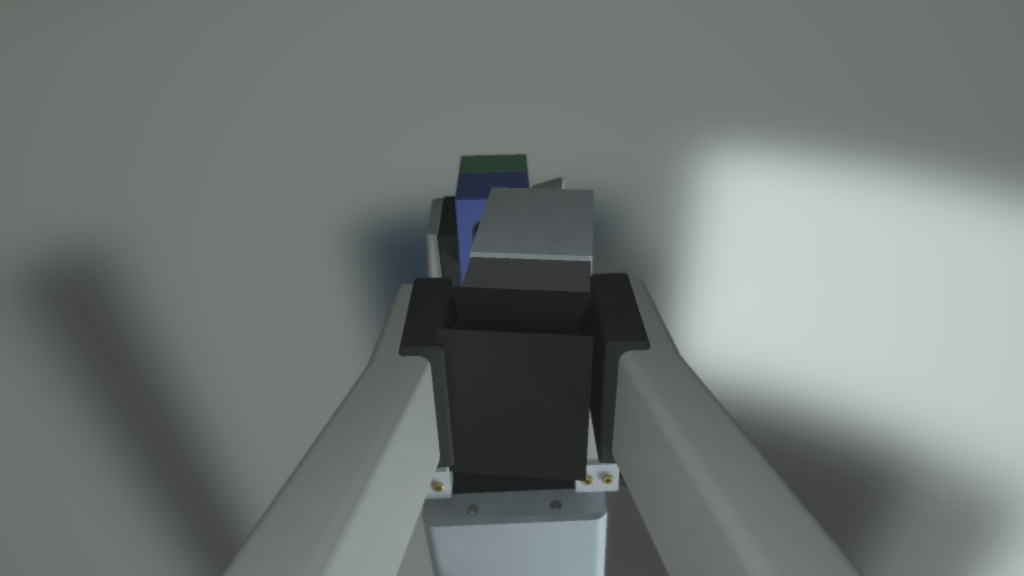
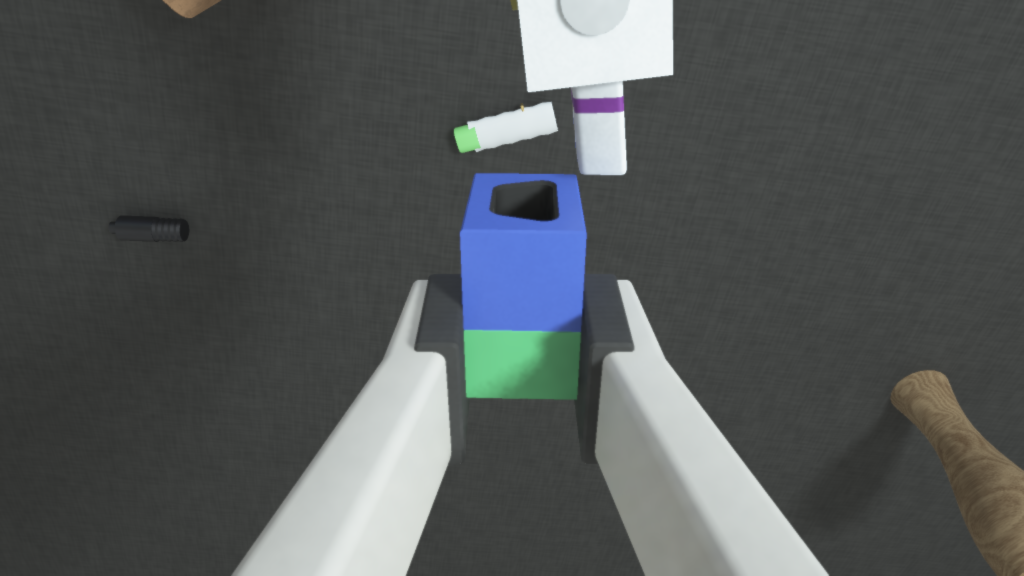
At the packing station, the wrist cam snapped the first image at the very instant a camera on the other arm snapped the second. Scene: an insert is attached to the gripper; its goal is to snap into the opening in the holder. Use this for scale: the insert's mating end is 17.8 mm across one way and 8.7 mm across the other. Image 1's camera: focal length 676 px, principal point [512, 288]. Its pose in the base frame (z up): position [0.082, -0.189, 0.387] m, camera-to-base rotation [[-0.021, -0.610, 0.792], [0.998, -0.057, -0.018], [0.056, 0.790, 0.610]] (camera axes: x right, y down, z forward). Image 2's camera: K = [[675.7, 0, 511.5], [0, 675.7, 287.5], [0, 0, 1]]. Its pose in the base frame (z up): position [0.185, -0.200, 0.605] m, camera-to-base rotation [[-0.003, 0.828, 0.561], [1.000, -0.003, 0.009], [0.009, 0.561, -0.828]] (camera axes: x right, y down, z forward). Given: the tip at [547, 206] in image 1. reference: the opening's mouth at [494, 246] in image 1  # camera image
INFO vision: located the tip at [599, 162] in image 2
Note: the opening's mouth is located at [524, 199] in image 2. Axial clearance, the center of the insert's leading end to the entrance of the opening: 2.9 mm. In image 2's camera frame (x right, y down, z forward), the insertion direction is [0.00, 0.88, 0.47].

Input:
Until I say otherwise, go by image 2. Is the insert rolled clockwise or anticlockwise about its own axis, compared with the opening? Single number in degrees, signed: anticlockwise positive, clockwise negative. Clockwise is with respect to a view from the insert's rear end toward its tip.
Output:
0
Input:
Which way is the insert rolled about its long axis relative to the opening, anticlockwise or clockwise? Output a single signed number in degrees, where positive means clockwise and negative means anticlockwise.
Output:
0
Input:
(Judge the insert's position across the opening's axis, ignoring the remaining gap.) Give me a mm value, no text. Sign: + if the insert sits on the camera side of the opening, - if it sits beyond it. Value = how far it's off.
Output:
-14.0
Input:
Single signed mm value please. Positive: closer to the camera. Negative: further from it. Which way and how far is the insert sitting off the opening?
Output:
-14.0
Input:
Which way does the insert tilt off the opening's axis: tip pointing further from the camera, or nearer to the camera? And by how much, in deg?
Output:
1 degree further
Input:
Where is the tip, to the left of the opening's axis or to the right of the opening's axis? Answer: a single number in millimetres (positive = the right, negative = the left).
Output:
14.0
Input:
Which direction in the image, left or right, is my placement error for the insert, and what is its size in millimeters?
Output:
Right, 14.0 mm
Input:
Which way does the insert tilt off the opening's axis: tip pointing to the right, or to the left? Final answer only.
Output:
Right
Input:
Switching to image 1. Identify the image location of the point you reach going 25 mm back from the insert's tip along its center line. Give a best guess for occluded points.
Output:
[540, 251]
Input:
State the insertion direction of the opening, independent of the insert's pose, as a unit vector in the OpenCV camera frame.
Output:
[-0.01, -0.52, 0.85]
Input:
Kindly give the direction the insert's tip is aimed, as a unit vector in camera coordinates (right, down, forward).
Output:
[0.11, -0.53, 0.84]
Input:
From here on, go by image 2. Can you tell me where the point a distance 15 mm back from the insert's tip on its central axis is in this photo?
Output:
[594, 85]
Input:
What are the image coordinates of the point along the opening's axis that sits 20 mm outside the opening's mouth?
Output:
[525, 86]
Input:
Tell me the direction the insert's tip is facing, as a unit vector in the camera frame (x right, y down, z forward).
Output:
[0.12, 0.87, 0.47]
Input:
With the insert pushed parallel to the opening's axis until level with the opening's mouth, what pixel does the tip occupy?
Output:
[599, 176]
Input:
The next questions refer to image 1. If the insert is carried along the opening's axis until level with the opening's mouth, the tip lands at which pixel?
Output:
[546, 202]
